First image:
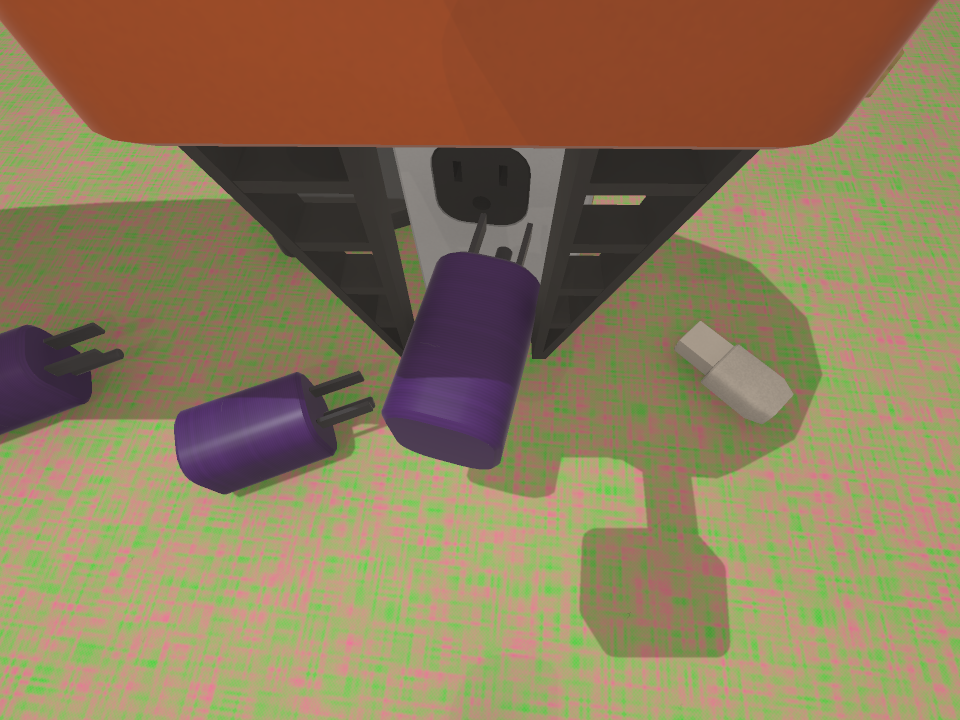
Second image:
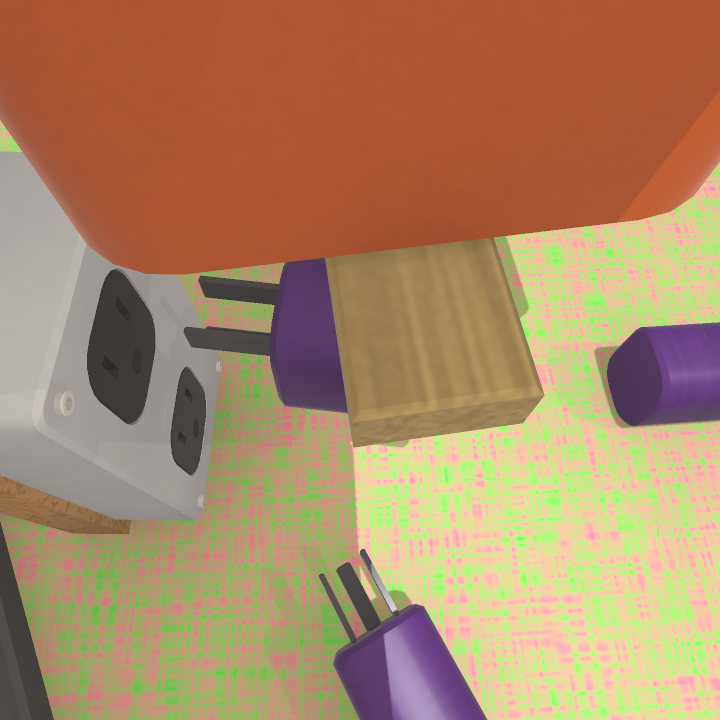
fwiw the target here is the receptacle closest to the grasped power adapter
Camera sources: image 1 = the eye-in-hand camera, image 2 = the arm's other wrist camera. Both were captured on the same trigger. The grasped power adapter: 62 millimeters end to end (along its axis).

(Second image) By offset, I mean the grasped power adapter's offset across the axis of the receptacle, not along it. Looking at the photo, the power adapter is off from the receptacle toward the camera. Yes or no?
No
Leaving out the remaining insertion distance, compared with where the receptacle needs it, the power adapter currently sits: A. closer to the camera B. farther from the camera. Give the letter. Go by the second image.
B
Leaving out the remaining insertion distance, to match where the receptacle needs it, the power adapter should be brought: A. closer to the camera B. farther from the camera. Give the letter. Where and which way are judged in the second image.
A
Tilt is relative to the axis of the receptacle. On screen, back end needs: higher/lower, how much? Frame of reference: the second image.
Higher, 5.6°
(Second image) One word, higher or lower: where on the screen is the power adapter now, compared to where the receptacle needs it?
higher
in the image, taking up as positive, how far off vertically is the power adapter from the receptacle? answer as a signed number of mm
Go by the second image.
+6 mm
